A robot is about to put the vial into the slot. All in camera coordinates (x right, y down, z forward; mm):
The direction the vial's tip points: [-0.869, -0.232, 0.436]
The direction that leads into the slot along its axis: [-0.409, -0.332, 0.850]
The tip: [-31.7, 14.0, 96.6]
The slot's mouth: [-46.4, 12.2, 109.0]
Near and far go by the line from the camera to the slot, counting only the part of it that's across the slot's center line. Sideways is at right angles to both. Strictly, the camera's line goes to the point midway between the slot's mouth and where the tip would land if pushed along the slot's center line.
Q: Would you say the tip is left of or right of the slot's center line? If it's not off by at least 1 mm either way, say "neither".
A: right
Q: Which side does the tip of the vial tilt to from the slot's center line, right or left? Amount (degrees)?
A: 36 degrees left
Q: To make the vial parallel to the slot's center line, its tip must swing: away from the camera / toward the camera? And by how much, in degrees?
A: 5 degrees away
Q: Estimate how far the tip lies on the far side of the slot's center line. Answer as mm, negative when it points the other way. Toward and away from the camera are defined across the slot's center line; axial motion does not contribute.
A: -2.6
